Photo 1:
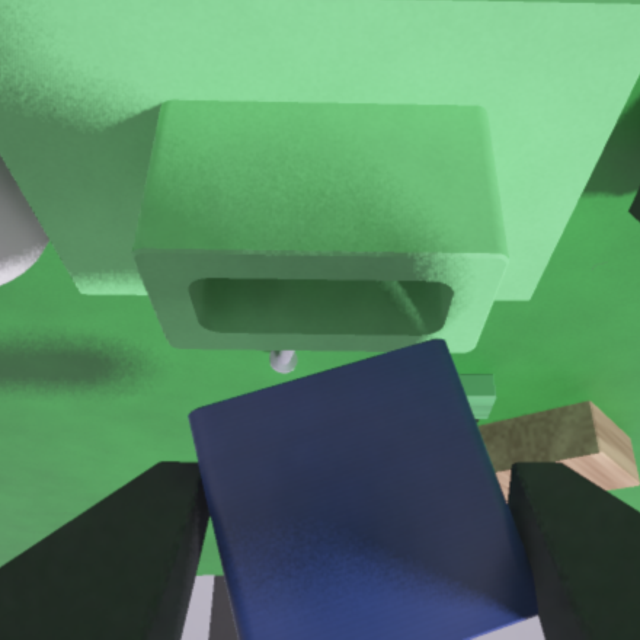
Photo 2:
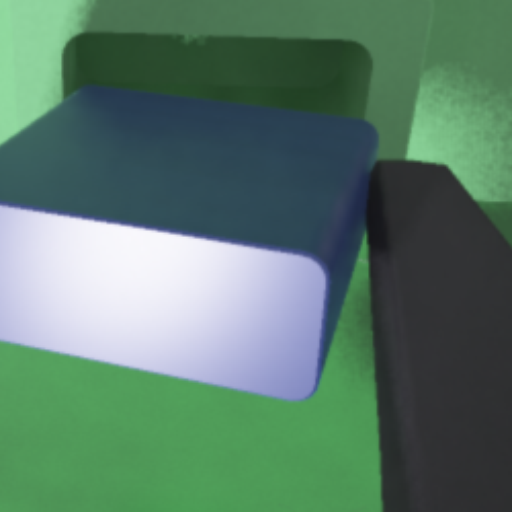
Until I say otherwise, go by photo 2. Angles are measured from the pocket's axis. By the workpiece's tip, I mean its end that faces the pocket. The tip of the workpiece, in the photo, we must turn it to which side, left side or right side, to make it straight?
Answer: left
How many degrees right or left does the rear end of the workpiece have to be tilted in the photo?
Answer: 16° right.
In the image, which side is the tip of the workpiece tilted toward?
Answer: Right
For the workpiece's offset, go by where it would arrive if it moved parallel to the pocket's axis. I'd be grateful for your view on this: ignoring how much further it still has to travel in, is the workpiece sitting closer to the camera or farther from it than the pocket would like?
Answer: farther
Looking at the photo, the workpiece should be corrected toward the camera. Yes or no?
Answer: Yes
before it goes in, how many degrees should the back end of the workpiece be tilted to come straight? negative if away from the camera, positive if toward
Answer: -12°
